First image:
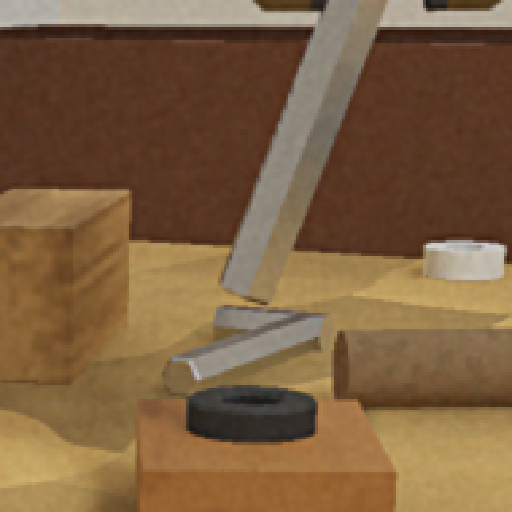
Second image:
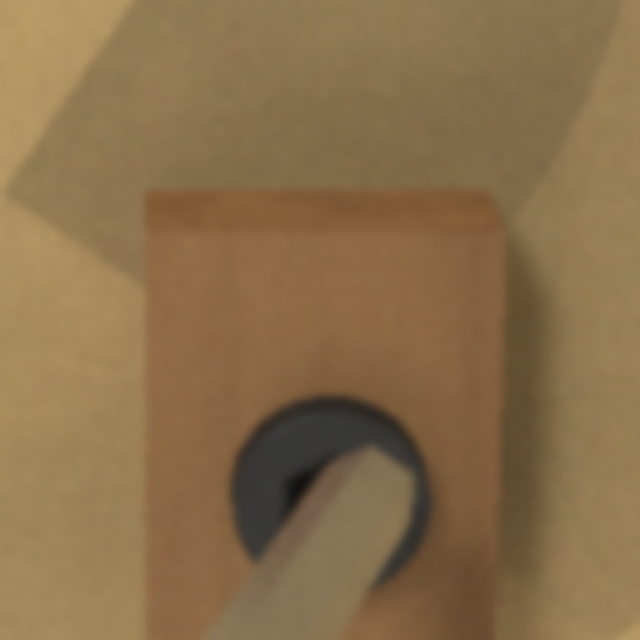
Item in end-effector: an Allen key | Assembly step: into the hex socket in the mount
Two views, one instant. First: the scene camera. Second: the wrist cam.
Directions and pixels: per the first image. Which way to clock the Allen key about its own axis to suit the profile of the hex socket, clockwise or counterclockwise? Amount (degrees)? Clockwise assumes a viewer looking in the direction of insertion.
0°

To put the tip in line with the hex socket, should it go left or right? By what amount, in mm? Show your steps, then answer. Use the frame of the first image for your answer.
Tip at x=243, y=295, hex socket at x=252, y=397
Gap along the axis ≈ 12.5 mm
Pushed straight in, it lands at x=239, y=411
Its miss has a component of 11.9 px left
Scale that way ≈ 9.22 px/mm
Offset = 11.9 / 9.22 = 1.3 mm
Answer: right, 1.3 mm

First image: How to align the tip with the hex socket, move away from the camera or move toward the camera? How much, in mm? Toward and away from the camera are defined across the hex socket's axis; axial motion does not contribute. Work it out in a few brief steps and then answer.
The first image: tip at x=243, y=295, hex socket at x=252, y=397
The second image: tip at x=371, y=489, hex socket at x=332, y=507
Let g be the gap along the axis, d the offset away from the first image's camera, and s the offset to the right in the first image
s ≈ -1.3 mm
In the first image it looks 10.8 mm out along the axis: 0.98 g + 0.2 d = 10.8
In the second image it looks -0.8 mm out along the axis: 0.41 g + 0.89 d - 0.2 s = -0.8
Solving: g = 12.4 mm, d = -6.9 mm
Answer: away, 6.9 mm

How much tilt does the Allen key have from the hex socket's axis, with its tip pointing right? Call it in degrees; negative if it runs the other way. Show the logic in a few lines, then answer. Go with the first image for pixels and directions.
Tip at x=243, y=295
20 mm back along its center line: x=313, y=113
If it were straight, that would be at x=249, y=103
The difference has a component of 63.6 px right
At about 9.79 px/mm, that's 63.6 / 9.79 = 6.5 mm
Its rear end leans asin(6.5 / 20) = 19° that way, so its tip points left
Answer: -19
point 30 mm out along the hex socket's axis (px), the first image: x=261, y=123
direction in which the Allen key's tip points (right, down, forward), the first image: [-0.31, 0.90, 0.31]
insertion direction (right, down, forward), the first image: [0.01, 0.96, 0.28]
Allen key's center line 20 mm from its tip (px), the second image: x=288, y=614
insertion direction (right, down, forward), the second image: [0.00, -0.20, 0.98]
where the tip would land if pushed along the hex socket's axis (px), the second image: x=358, y=417

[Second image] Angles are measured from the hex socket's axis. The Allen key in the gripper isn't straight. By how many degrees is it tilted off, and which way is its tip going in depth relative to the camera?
4°, tip away from the camera

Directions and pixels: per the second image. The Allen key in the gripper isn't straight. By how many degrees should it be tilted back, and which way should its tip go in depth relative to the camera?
4°, tip toward the camera
